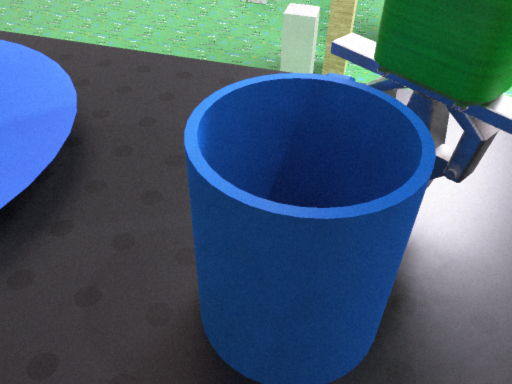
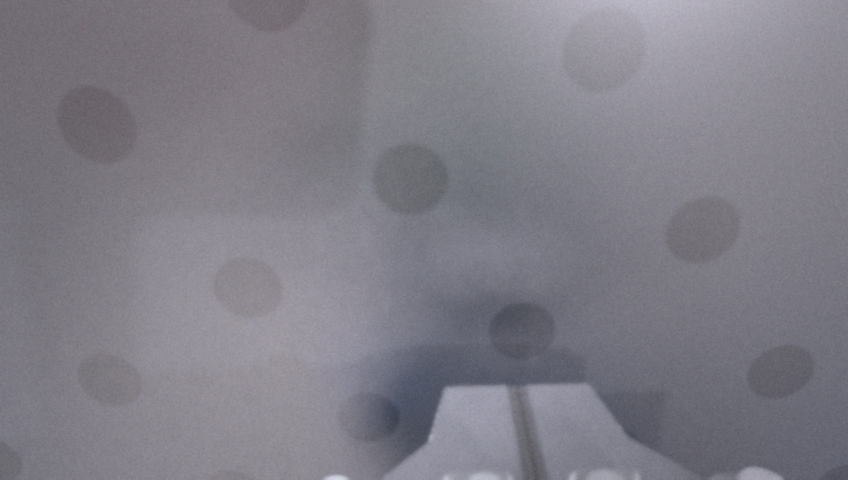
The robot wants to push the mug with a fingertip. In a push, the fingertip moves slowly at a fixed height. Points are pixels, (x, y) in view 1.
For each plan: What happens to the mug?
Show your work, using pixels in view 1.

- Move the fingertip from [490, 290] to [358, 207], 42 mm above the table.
Center of mass: [299, 230]
Looking along the push, its line passes 19 mm right of the center of mass.
Pushing on the right turns it counterclockwise.
Answer: It slides, and turns counterclockwise by about 40° (seen from above).
